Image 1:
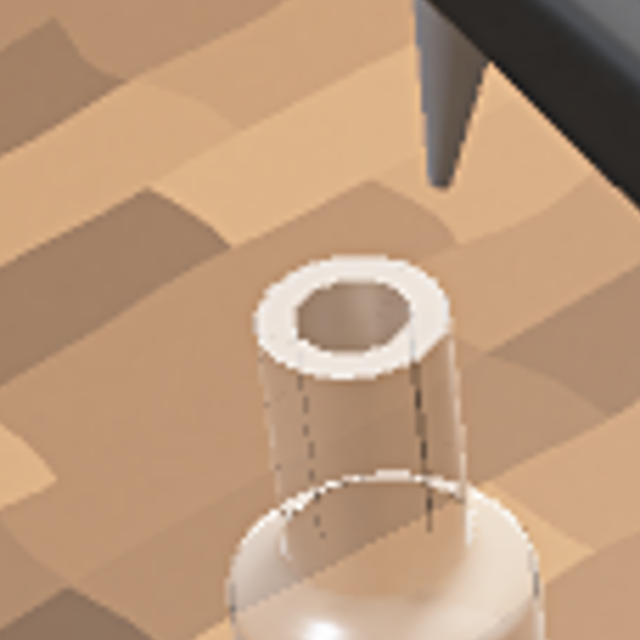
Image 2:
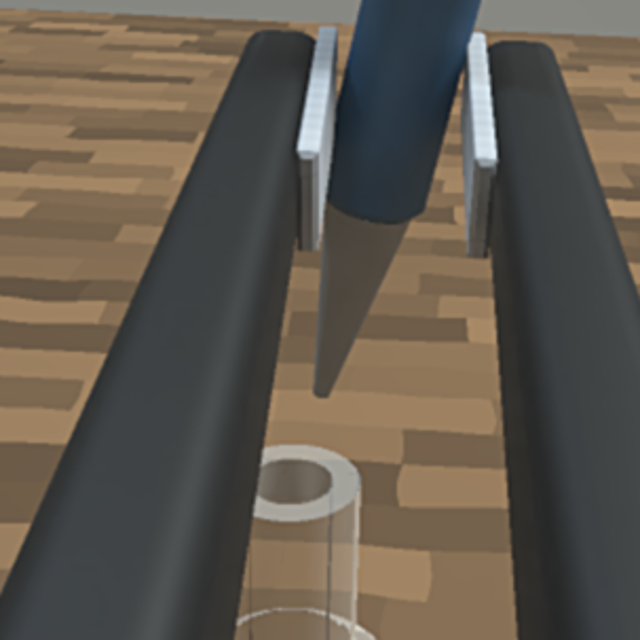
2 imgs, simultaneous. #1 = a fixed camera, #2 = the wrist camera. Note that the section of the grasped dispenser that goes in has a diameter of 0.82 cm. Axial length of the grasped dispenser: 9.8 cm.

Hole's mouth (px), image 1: [352, 316]
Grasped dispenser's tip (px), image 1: [439, 183]
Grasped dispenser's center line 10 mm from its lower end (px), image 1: [452, 62]
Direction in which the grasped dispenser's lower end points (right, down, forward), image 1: [-0.03, 0.89, 0.46]
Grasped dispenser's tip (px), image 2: [321, 394]
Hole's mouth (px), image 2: [291, 480]
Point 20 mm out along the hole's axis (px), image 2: [294, 305]
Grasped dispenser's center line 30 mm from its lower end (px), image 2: [395, 100]
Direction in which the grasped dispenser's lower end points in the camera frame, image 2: [-0.24, 0.92, 0.31]
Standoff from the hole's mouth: 1.46 cm
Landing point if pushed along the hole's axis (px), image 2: [318, 526]
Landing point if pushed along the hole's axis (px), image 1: [456, 343]

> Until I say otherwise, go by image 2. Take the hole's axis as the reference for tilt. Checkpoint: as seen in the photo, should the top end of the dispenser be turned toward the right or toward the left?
left

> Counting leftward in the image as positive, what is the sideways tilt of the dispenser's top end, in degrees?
-11°

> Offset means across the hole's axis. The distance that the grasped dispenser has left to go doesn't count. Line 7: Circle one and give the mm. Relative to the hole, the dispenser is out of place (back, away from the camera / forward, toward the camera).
Forward, toward the camera, 8.1 mm

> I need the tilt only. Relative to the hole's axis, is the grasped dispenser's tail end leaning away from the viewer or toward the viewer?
Toward

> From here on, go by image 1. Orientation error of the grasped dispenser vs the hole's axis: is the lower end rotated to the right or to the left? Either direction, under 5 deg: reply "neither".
Left
